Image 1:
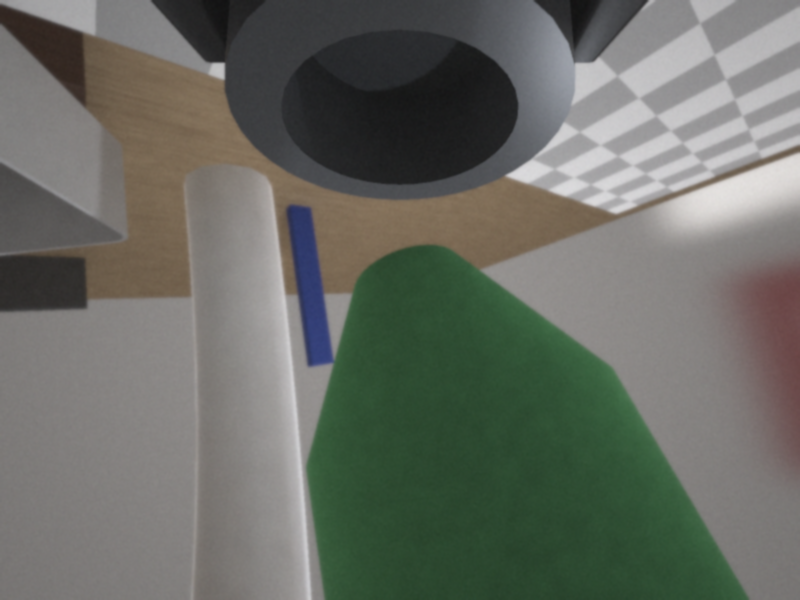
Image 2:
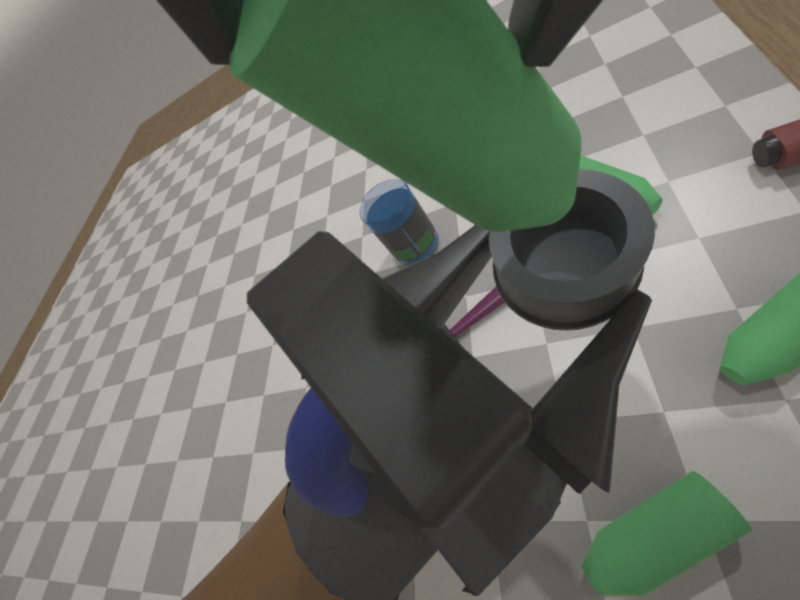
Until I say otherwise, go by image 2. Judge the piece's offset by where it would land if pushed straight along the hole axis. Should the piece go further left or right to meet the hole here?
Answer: right
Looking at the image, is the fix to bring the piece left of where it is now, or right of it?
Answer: The fix is to bring it right.
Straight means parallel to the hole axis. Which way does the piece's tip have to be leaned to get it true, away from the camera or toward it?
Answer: Toward
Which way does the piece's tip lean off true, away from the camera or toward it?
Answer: Away
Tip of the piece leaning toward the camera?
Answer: No
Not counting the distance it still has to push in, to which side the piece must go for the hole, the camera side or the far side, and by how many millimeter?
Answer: To the far side, 4 mm.
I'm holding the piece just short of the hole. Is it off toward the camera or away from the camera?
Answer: It's off toward the camera.
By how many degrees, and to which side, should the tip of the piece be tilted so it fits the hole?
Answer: 24° to the left
